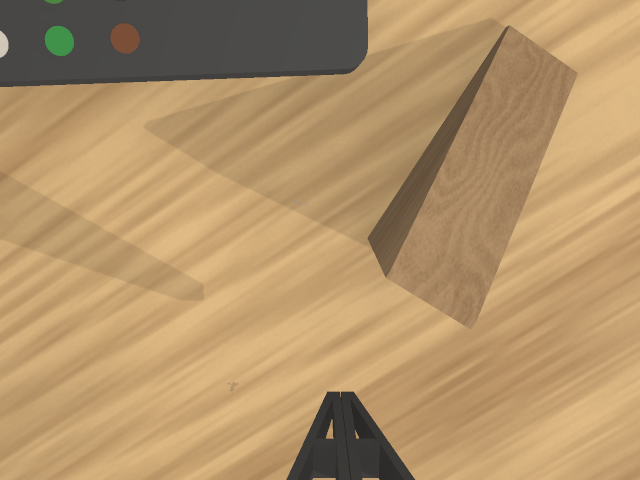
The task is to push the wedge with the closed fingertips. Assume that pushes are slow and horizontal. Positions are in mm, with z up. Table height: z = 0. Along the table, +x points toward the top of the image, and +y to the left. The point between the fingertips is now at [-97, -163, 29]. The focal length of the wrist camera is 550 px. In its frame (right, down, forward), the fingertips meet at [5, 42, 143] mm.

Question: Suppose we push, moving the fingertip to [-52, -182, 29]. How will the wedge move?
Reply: It slides, and turns clockwise by about 5° (seen from above).

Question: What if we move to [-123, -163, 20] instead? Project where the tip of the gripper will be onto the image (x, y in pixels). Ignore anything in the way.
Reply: [338, 467]

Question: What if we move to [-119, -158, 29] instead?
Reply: [319, 478]

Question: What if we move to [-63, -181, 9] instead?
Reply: [400, 255]

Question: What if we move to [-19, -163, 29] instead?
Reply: [342, 91]

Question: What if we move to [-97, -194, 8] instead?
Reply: [439, 364]

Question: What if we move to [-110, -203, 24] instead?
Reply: [482, 435]
